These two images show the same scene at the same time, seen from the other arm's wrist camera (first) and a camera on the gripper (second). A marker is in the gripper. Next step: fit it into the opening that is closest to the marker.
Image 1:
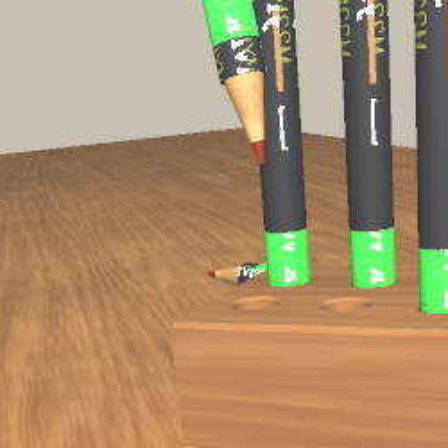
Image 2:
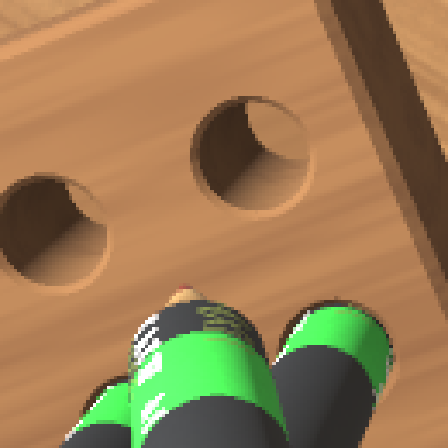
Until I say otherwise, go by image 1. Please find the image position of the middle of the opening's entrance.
(255, 302)
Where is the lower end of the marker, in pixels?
(261, 163)
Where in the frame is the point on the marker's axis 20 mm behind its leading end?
(244, 80)
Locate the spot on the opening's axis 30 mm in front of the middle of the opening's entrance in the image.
(246, 181)
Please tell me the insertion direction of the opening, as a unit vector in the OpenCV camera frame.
[0.09, 0.93, 0.35]
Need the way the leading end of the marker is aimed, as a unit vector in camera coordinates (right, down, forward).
[0.22, 0.97, 0.13]
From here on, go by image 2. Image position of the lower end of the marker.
(184, 290)
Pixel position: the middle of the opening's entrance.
(252, 158)
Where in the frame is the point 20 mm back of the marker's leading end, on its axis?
(197, 362)
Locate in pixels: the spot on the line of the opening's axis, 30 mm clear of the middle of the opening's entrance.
(194, 221)
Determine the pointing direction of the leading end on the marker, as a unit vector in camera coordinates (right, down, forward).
[-0.24, -0.29, 0.92]
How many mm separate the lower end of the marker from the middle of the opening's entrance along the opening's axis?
33.7 mm
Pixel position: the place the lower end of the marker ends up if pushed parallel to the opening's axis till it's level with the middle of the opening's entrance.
(251, 209)
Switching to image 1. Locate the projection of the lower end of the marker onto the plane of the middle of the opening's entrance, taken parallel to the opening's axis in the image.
(271, 297)
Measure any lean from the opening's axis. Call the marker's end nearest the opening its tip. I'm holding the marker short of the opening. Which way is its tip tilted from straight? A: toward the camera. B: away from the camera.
A
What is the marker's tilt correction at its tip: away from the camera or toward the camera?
The tip needs 13° away from the camera.
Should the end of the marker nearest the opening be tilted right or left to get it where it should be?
left
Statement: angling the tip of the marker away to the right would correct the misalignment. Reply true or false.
false
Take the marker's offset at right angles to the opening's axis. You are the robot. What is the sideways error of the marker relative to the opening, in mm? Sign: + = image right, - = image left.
+4.2 mm
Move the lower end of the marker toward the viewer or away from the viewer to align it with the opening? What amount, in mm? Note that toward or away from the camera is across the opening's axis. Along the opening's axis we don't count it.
3.7 mm toward
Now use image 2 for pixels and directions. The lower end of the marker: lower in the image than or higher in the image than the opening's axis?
lower
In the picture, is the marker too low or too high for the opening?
It's too low in the picture.
